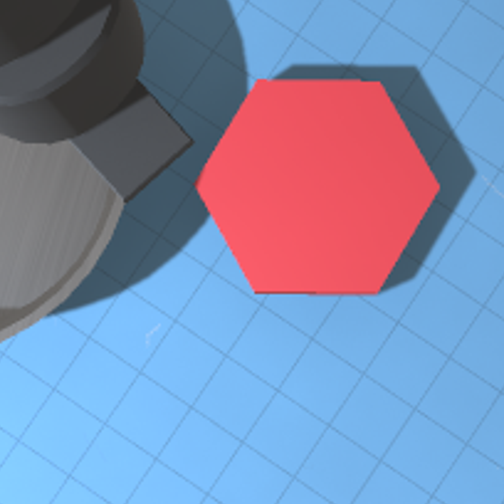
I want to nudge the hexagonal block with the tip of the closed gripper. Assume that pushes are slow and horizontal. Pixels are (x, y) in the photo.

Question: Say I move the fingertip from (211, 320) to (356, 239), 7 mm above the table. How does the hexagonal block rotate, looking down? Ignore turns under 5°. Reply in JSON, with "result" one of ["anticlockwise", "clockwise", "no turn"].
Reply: {"result": "anticlockwise"}

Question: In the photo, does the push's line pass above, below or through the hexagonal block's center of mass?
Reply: Below it

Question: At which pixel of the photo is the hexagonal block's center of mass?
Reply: (316, 188)

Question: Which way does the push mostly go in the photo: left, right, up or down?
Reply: right
